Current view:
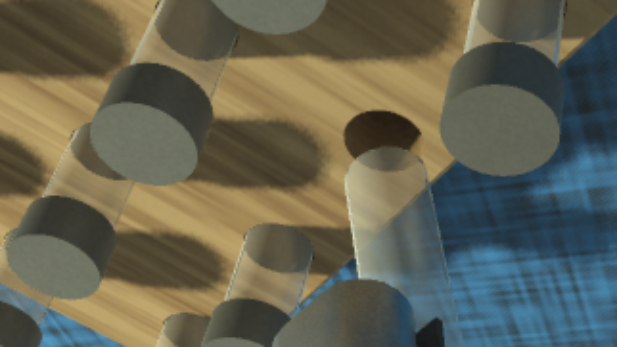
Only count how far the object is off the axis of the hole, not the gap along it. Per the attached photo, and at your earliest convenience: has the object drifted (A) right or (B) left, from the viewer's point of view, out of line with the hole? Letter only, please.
A
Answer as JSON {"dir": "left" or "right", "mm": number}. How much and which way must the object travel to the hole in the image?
{"dir": "left", "mm": 1.3}
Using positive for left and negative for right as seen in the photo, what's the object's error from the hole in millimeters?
-1.3 mm
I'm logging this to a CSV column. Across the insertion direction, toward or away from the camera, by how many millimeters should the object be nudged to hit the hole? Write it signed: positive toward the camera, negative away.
-3.5
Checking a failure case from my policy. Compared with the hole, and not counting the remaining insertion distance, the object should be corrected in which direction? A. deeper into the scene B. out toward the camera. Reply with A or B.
A
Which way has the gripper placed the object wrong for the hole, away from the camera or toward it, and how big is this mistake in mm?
Toward the camera, 3.5 mm.
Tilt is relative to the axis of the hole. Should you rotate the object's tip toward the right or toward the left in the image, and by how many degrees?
Toward the right, 17.3°
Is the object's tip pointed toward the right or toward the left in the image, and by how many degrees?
Toward the left, 17.3°
